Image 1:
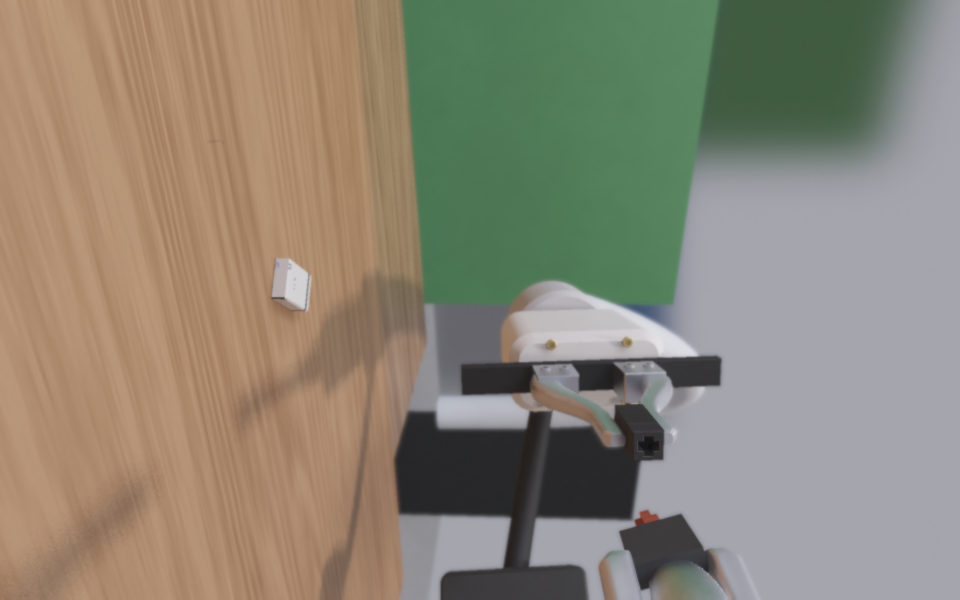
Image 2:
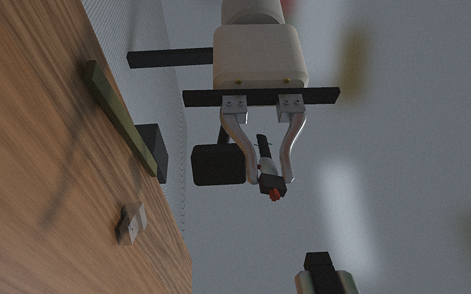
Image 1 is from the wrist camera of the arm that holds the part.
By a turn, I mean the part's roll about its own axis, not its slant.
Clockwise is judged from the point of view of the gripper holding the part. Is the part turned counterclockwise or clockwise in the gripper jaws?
counterclockwise
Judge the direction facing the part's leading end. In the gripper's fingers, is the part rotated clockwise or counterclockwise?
clockwise
